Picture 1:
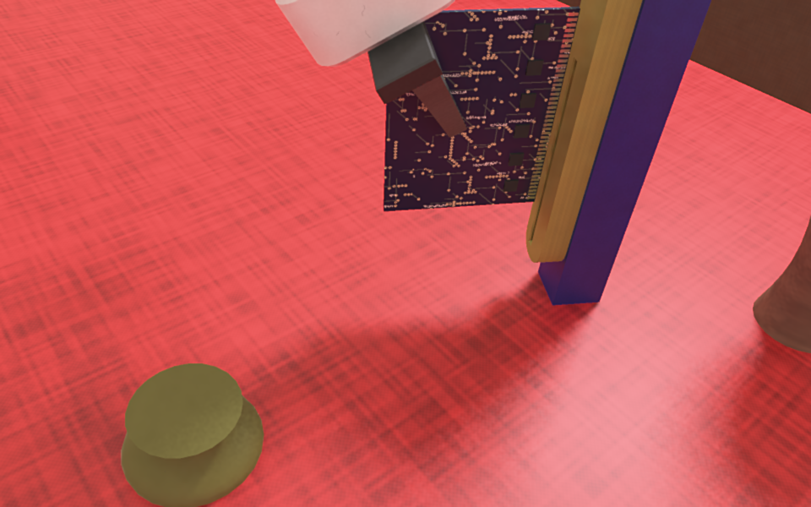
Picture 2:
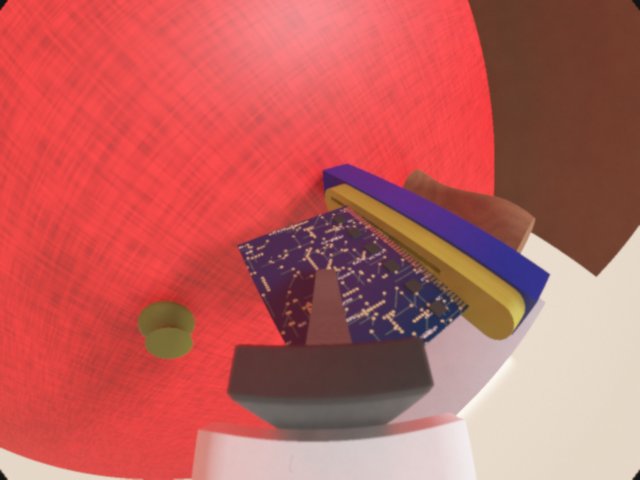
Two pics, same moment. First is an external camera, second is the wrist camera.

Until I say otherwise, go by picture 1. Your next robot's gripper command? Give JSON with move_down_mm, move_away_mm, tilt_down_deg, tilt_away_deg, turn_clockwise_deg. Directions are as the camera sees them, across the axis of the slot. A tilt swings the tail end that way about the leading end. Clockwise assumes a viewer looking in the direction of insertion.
{"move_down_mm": 18.3, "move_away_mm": 10.8, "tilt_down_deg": -1, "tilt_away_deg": -1, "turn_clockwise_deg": -3}
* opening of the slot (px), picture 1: (550, 161)
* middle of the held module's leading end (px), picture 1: (554, 115)
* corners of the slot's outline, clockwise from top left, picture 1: (573, 62), (575, 65), (531, 242), (529, 238)
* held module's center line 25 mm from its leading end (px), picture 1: (493, 118)
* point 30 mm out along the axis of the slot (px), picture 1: (480, 163)
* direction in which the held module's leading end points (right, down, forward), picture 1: [0.99, -0.07, 0.13]
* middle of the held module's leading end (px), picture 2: (399, 247)
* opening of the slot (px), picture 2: (374, 227)
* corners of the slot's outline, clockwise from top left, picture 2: (330, 196), (437, 269), (436, 273), (330, 199)
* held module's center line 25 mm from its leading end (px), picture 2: (358, 267)
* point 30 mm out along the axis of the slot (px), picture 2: (328, 247)
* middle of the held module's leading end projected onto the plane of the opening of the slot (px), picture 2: (402, 245)
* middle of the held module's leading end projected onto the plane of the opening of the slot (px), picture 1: (560, 115)
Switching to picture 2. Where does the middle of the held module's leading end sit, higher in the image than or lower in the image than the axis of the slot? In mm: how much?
14.9 mm lower
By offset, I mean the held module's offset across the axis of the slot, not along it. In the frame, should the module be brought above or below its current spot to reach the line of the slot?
Above
